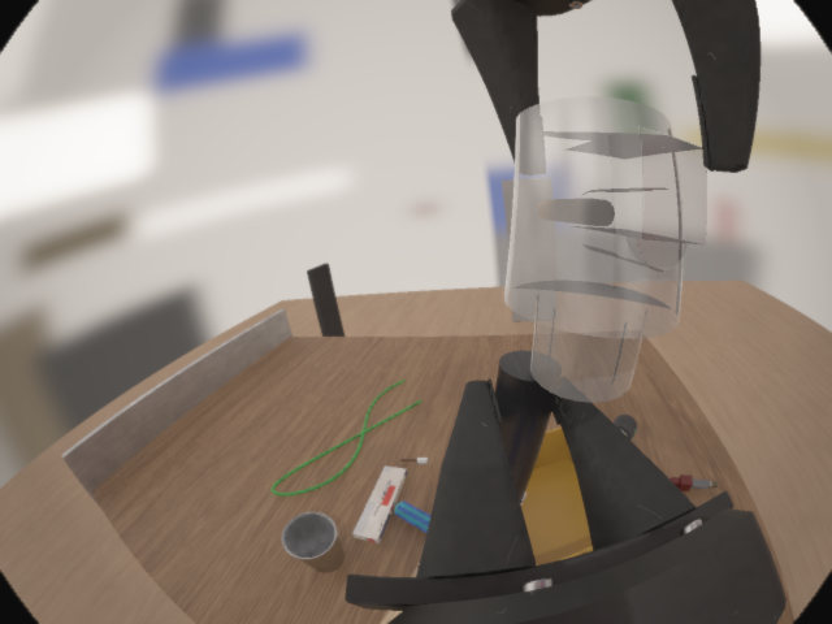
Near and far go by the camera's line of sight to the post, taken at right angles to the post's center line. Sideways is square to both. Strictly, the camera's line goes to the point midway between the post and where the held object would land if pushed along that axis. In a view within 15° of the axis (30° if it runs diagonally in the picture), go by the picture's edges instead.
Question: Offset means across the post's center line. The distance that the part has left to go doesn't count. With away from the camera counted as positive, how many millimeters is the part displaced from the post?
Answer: -4.9 mm
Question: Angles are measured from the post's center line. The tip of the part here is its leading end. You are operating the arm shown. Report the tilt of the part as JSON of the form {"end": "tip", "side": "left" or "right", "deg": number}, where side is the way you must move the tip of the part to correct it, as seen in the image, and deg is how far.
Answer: {"end": "tip", "side": "left", "deg": 3.0}
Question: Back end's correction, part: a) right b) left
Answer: a
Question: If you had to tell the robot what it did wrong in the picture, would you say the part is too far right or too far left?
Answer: I'd say it's too far right.
